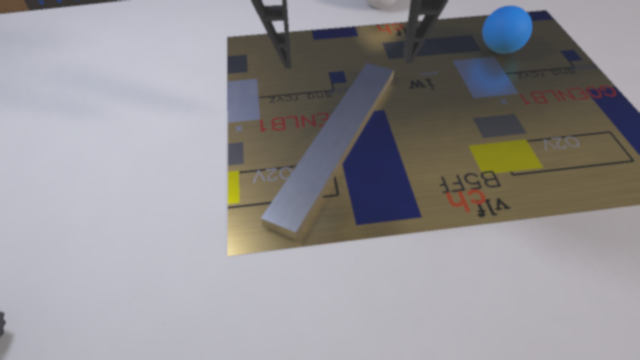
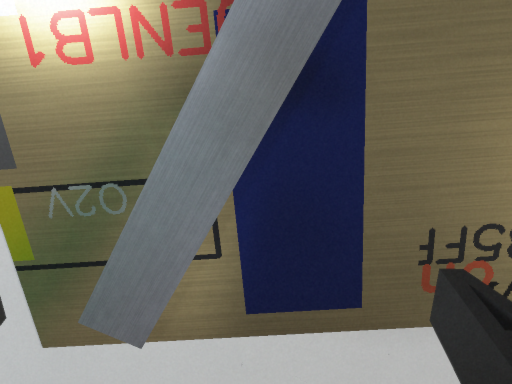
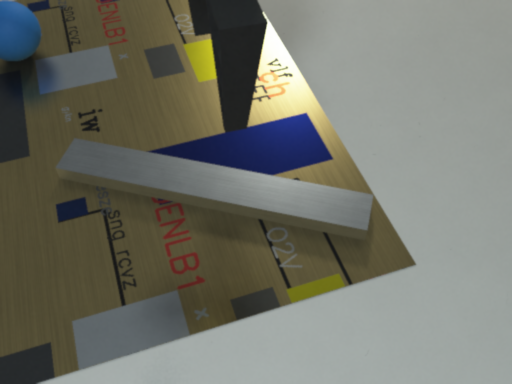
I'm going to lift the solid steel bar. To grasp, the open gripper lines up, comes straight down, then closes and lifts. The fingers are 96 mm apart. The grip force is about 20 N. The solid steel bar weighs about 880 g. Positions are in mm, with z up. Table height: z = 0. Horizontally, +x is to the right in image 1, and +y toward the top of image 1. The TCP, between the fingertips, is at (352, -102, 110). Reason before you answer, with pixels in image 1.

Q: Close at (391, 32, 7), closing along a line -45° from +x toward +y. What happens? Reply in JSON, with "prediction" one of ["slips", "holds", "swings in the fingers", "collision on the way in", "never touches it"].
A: Open fingertips: (343, 51) and (403, 84)
Their height above the table: 7 mm
Way in: clear.
The fingers overlap it by 6 mm from their tips.
They meet a corner or a slope.
That's too steep for friction to hold.
Answer: {"prediction": "slips"}
